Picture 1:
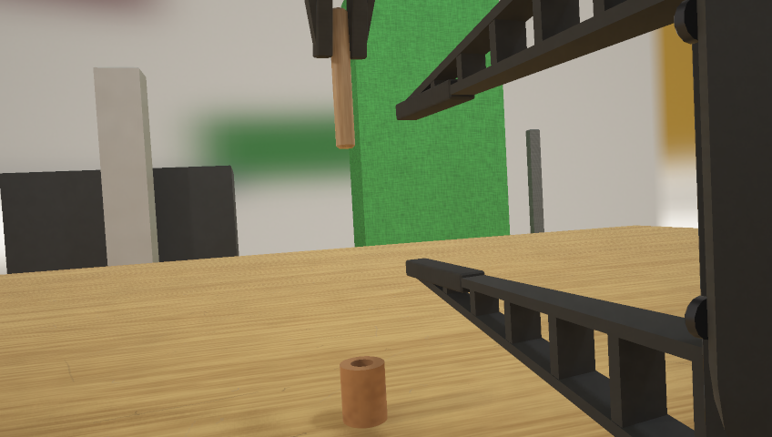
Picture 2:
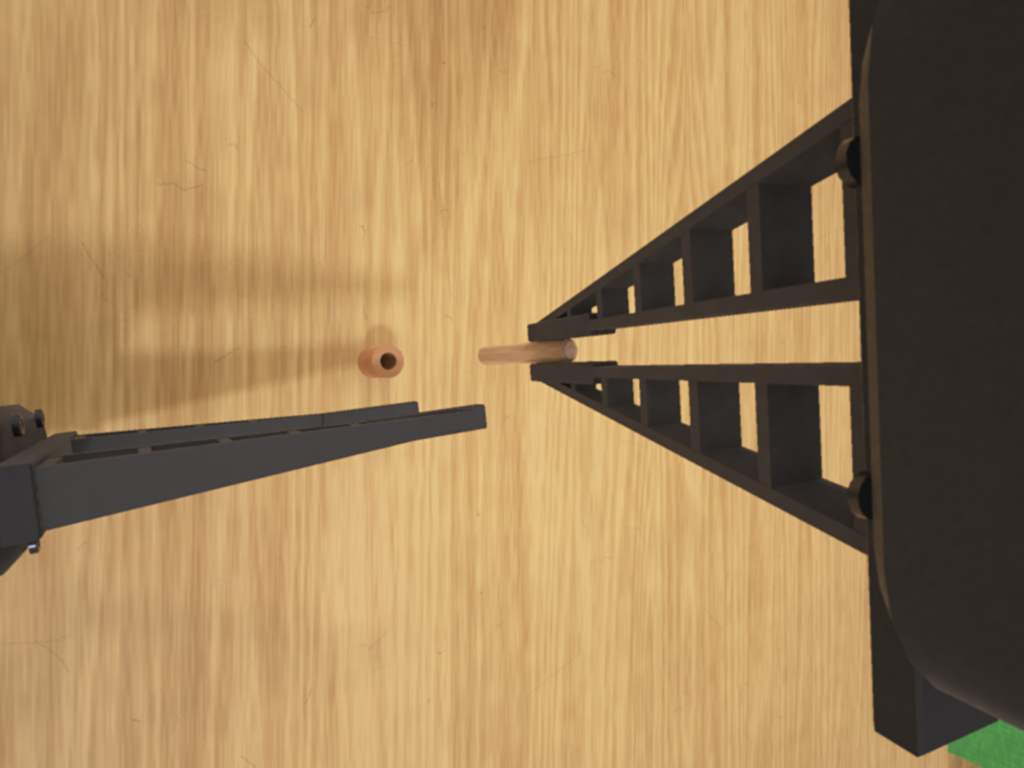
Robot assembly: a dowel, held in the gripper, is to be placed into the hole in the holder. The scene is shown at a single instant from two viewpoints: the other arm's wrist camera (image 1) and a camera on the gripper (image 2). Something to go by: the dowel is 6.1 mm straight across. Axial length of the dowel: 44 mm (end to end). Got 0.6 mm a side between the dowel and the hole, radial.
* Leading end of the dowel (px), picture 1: (345, 148)
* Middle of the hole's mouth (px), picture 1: (362, 362)
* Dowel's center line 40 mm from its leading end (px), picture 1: (338, 22)
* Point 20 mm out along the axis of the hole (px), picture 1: (358, 300)
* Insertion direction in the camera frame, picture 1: [0.06, 1.00, 0.03]
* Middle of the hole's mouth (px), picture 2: (388, 361)
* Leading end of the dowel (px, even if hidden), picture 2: (484, 355)
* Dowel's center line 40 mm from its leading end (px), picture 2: (561, 350)
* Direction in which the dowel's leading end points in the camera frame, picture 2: [-0.56, -0.01, 0.83]
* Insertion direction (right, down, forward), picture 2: [-0.56, -0.01, 0.83]
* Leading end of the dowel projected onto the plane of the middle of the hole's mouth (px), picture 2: (401, 361)
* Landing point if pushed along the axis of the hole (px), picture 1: (357, 357)
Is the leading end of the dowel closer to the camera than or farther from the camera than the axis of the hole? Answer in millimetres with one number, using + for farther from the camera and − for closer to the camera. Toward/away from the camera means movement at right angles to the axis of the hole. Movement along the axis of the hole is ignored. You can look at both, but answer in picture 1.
5.8
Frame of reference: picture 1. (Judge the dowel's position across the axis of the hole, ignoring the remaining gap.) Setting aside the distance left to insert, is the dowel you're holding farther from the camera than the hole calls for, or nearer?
Farther
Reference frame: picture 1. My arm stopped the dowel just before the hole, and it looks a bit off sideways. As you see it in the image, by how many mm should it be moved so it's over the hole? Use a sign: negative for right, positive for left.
-1.3 mm
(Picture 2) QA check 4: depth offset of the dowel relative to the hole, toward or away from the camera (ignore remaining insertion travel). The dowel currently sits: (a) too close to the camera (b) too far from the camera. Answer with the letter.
b
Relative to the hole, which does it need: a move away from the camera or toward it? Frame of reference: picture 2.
toward
